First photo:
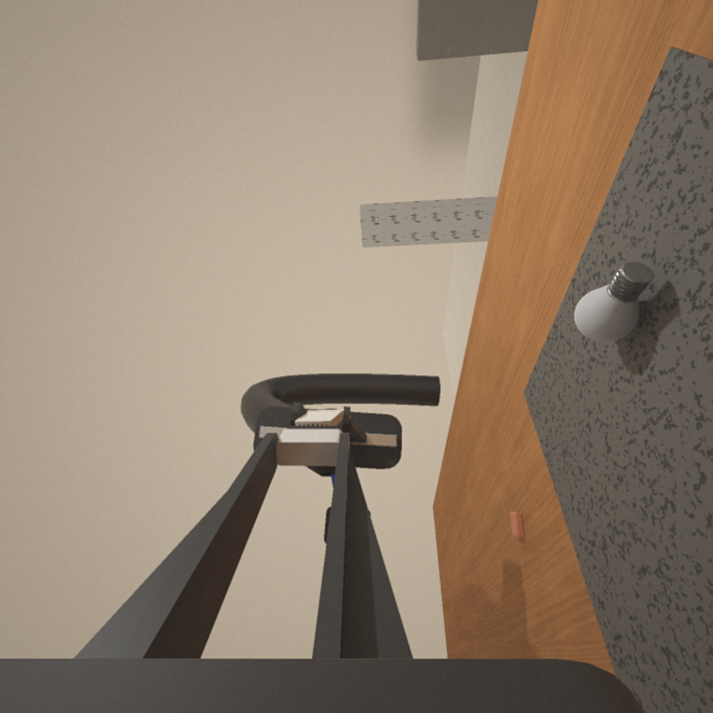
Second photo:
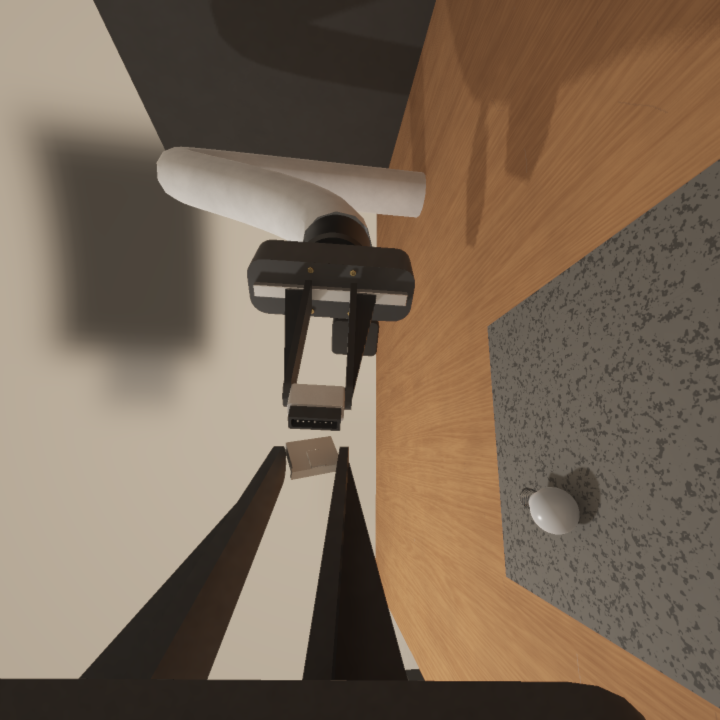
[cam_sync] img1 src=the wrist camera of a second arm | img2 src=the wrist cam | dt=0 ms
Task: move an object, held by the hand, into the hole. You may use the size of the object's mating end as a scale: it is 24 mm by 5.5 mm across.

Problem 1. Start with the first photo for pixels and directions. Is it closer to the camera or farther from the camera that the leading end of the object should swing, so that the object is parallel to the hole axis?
closer

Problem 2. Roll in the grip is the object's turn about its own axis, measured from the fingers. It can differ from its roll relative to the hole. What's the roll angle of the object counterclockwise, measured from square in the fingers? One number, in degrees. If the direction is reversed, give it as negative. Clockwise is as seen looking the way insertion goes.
-14

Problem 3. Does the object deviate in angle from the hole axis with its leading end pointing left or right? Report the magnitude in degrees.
20° left

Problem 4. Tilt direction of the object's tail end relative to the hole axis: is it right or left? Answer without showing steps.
right

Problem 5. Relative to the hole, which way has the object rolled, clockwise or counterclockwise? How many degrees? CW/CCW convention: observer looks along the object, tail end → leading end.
9° clockwise

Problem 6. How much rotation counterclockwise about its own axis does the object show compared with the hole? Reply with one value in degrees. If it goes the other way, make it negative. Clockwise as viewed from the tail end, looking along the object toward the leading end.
-9

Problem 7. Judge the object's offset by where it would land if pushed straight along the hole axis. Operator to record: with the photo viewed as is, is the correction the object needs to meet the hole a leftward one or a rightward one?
Rightward

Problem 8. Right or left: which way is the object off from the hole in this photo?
It's off to the left.
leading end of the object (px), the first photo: [313, 425]
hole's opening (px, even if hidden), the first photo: [314, 434]
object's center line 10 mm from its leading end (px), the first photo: [320, 419]
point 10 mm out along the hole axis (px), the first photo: [316, 426]
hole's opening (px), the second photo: [314, 424]
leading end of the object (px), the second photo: [308, 442]
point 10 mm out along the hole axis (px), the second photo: [312, 439]
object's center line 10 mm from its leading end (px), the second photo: [313, 458]
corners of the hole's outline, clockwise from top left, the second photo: [290, 419], [337, 421], [337, 429], [291, 426]
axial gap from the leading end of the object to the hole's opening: 0.0120 m
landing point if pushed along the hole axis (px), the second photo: [310, 424]
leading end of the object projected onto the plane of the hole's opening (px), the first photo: [310, 433]

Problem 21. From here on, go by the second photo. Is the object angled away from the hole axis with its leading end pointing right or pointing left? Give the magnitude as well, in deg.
21° left

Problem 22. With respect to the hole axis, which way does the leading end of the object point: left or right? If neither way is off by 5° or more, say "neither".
left
